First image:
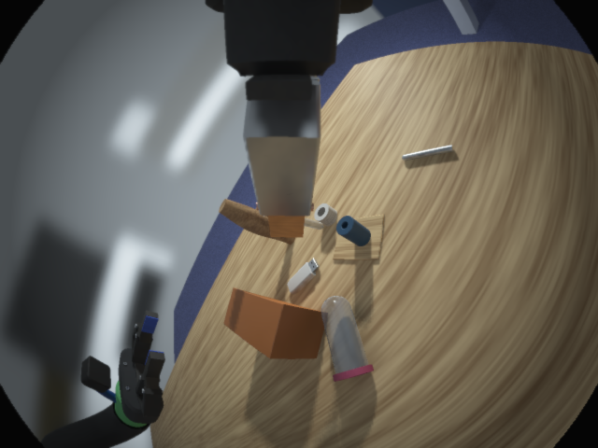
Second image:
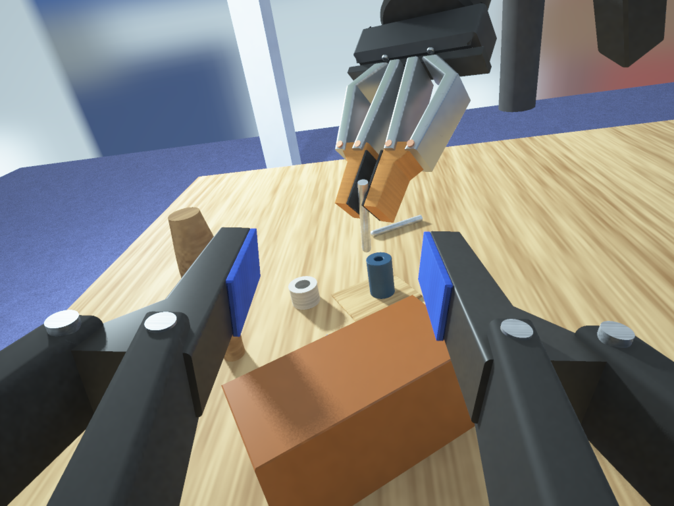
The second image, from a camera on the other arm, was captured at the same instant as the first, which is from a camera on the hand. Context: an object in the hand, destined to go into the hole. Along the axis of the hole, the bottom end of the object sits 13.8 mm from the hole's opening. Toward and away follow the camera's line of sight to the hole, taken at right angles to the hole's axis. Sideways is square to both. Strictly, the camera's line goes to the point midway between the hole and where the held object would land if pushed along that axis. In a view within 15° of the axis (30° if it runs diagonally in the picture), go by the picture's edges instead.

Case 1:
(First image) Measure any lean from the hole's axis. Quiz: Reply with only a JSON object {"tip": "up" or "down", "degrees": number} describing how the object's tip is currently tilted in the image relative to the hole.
{"tip": "up", "degrees": 11}
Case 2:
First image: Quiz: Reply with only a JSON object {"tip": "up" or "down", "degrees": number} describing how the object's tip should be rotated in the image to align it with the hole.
{"tip": "down", "degrees": 11}
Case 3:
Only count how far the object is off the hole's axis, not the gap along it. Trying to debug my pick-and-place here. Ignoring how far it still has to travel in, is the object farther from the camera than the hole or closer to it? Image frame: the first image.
Farther
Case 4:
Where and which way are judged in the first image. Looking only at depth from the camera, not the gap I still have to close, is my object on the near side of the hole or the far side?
It's on the far side.
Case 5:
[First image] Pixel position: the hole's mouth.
[344, 225]
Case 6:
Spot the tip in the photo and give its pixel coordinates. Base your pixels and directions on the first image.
[322, 226]
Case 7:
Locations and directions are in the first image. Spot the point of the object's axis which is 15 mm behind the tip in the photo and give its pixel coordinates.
[309, 223]
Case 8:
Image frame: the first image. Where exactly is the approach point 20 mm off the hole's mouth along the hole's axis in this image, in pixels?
[329, 215]
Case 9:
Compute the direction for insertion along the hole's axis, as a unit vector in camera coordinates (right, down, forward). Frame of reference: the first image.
[0.73, 0.40, 0.55]
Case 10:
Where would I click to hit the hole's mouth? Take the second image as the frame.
[378, 258]
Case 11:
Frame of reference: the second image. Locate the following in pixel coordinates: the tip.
[366, 251]
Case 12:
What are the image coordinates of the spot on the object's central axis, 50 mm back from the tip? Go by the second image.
[363, 190]
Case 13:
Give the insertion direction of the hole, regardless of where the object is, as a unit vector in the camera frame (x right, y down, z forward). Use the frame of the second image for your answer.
[0.14, 0.86, 0.50]
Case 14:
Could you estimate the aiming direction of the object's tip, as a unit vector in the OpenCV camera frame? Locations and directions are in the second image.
[0.09, 0.74, 0.66]
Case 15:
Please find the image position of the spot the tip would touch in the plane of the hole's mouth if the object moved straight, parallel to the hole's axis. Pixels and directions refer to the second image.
[368, 267]
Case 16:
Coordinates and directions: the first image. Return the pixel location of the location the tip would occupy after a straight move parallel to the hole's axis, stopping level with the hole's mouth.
[332, 232]
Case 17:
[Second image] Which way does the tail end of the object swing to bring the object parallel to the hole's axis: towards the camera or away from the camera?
Away
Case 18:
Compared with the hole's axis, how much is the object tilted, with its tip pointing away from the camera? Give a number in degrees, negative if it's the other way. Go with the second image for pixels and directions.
12
